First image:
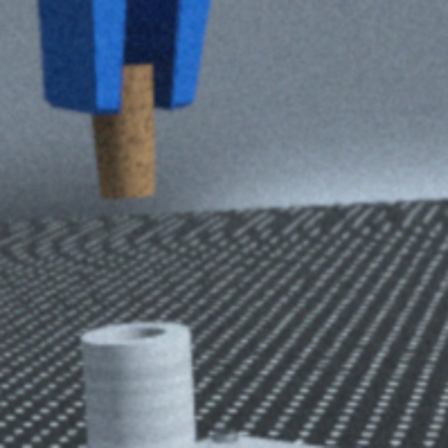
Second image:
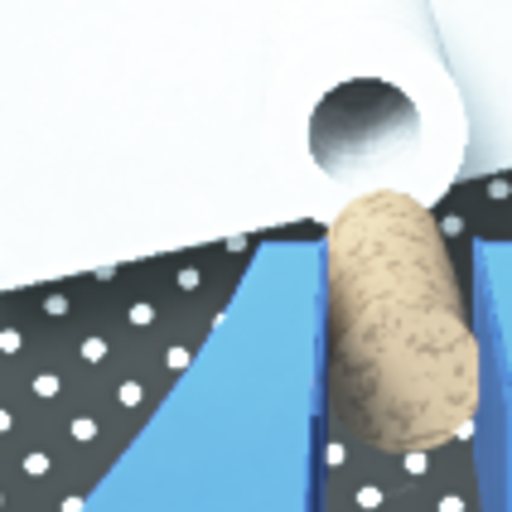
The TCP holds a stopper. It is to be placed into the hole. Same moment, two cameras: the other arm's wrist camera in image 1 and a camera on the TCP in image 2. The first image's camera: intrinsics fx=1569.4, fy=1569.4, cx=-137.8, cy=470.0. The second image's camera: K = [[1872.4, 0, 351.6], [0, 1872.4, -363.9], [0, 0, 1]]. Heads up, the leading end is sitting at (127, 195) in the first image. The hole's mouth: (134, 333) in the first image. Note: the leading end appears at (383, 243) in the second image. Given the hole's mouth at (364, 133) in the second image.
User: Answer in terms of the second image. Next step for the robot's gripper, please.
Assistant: It's lined up and straight, so guide it straight in.
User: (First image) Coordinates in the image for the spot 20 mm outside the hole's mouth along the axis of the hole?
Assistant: (128, 234)
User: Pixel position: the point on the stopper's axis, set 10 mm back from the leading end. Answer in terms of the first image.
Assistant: (124, 143)
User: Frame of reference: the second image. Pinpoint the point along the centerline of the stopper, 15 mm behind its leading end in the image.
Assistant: (396, 321)
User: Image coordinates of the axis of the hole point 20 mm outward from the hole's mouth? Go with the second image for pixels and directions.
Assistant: (377, 212)
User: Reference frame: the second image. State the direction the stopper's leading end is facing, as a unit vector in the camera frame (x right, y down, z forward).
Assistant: [-0.06, -0.11, 0.99]
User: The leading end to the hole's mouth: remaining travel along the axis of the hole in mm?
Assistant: 27.7 mm
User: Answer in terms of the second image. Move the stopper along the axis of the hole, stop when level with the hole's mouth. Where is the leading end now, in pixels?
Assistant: (365, 129)
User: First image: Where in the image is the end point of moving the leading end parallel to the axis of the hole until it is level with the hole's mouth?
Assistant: (136, 333)
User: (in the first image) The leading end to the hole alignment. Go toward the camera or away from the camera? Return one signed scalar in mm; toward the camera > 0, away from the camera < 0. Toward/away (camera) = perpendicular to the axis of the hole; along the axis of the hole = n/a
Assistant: -0.3
